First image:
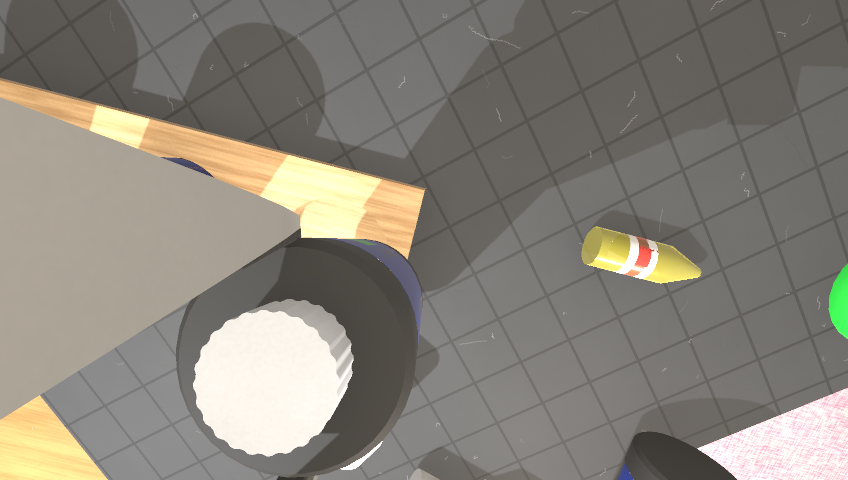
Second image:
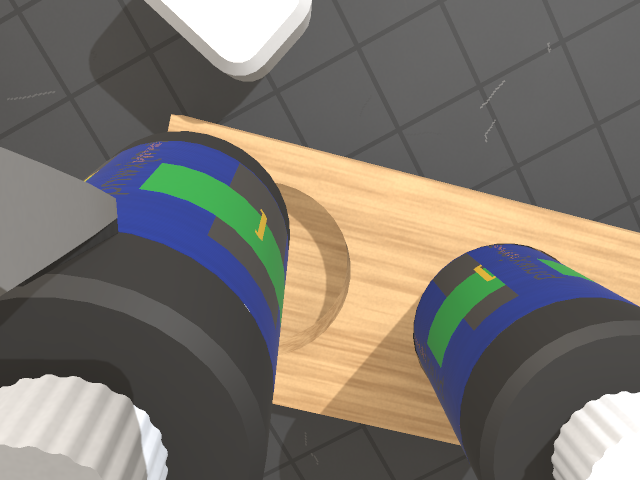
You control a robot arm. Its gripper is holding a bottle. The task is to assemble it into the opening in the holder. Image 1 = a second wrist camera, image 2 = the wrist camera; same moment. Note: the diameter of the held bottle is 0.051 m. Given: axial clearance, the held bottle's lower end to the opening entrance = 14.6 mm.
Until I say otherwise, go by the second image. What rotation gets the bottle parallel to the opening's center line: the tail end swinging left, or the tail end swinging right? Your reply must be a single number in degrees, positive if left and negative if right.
-1

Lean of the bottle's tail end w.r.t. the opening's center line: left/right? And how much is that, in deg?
Left, 1°

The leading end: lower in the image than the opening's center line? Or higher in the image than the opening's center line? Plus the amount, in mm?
Higher, 15.5 mm

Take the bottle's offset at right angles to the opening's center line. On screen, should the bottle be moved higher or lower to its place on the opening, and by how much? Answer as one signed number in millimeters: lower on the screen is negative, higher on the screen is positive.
-15.5 mm

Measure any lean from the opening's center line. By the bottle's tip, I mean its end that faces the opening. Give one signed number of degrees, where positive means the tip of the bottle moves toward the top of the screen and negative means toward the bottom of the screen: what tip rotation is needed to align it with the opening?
-11

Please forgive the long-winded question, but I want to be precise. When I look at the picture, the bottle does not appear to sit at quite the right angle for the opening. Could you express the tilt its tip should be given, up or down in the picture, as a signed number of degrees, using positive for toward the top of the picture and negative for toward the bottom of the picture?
-11°

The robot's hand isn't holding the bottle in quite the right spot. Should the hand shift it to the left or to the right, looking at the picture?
It should shift it to the right.

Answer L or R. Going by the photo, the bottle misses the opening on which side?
L
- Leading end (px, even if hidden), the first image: (362, 299)
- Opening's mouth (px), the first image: (332, 255)
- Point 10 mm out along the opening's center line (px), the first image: (325, 260)
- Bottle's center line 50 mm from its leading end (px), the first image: (331, 326)
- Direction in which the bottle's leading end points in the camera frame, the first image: [0.01, 0.00, 1.00]
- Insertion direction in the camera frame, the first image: [0.03, -0.20, 0.98]
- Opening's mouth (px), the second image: (260, 271)
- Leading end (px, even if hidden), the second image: (191, 227)
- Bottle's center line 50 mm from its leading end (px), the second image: (135, 331)
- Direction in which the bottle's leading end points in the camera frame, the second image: [-0.01, -0.39, 0.92]
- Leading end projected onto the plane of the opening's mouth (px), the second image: (200, 218)
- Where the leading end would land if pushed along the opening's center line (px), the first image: (369, 287)

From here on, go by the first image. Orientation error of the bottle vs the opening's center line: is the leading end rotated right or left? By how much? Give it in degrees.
Left, 1°
